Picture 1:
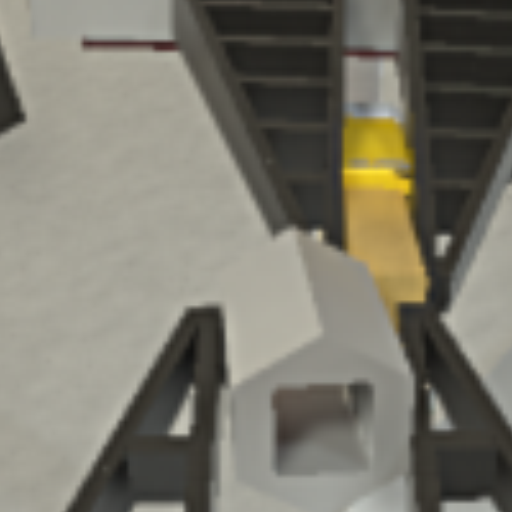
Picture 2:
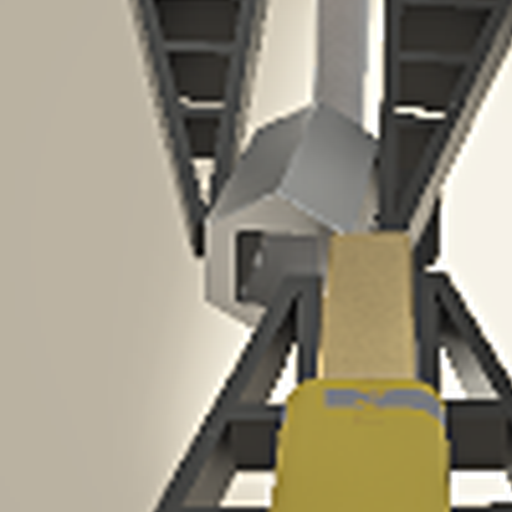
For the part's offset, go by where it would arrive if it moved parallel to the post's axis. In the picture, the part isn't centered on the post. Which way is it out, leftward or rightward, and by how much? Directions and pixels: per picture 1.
Leftward, 11.1 mm
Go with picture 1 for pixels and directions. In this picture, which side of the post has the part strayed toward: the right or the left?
It has strayed toward the left.
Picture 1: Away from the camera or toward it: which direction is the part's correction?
Away from the camera.
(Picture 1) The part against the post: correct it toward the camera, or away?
away
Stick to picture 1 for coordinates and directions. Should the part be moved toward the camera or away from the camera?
away from the camera
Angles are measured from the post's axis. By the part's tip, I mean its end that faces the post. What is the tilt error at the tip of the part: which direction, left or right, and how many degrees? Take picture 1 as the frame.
Left, 5°
